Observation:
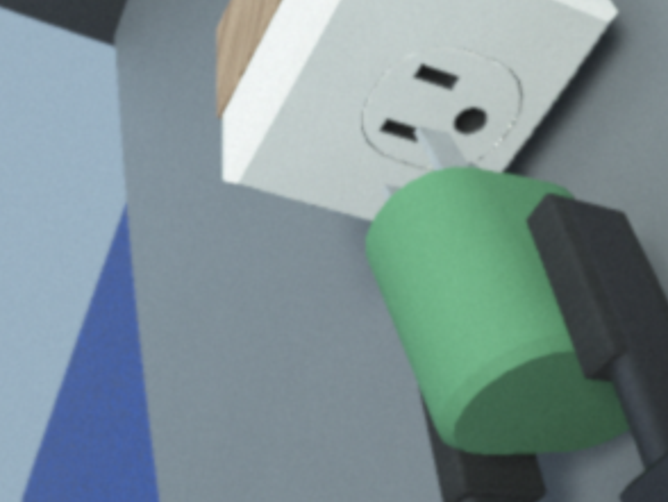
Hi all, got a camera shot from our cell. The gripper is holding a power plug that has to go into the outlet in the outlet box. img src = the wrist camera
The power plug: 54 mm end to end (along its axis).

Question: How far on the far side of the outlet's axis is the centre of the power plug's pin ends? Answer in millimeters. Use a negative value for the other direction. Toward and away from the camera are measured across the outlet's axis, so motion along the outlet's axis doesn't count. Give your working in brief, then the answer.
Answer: Tip at [439, 166], outlet at [443, 112]
Gap along the axis ≈ 8.7 mm
Pushed straight in, it lands at [429, 134]
Its miss has a component of 16.6 px to the far side
Scale that way ≈ 4.15 px/mm
Offset = 16.6 / 4.15 = 4.0 mm
Final answer: 4.0
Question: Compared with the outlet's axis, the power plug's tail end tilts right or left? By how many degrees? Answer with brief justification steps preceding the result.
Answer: Tip at [439, 166]
50 mm back along its center line: [561, 385]
If it were straight, that would be at [510, 406]
The difference has a component of 54.9 px right
At about 7.46 px/mm, that's 54.9 / 7.46 = 7.4 mm
Its tail end leans asin(7.4 / 50) = 9° that way, so its tip points left
Final answer: Right, 9 deg
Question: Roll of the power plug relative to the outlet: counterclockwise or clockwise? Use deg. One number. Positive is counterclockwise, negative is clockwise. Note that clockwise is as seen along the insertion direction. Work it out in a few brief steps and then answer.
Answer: Across its tip, its midline runs from [420, 196] to [457, 133]
Matched to the outlet, that would run from [420, 196] to [458, 133]
So it's rolled about 1° counterclockwise
Final answer: 1
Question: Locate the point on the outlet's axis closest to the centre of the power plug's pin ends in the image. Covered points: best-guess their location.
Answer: [454, 143]
